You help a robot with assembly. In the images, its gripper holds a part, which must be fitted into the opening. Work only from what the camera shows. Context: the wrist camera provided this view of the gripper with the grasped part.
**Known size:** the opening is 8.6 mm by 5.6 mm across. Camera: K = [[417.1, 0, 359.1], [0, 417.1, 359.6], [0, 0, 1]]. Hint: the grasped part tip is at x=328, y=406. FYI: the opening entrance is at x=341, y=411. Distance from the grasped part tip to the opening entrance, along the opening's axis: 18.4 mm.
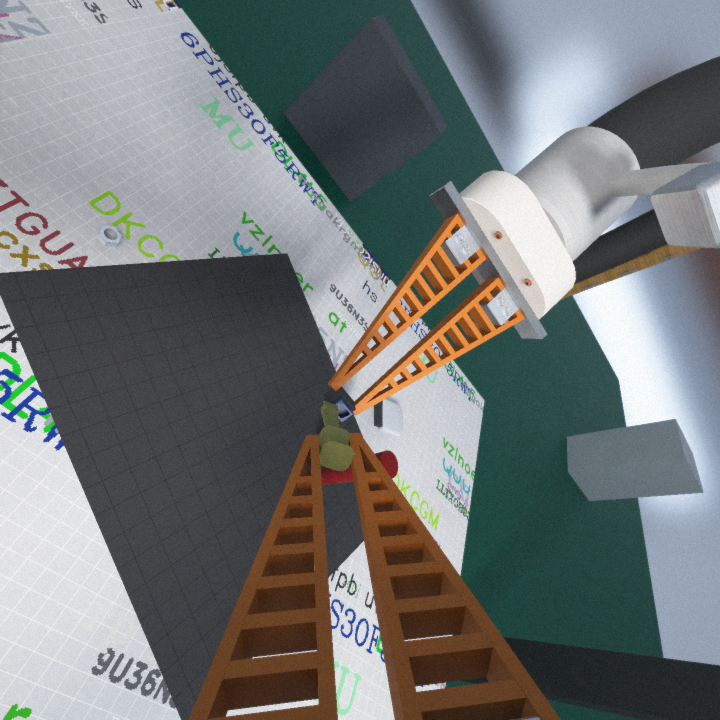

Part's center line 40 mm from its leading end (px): x=334, y=445
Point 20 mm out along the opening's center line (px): x=344, y=426
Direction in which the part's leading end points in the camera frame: [-0.13, -0.27, 0.95]
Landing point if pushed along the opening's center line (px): x=327, y=394

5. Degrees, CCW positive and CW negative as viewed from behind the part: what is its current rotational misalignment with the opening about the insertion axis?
30°

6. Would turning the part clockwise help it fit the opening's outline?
Yes.

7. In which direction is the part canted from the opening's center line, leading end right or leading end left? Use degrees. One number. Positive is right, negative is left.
-1

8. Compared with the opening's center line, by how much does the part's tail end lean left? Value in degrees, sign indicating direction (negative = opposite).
-1

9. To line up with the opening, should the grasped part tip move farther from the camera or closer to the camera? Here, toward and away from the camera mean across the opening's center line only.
Farther
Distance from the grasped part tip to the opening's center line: 12.2 mm
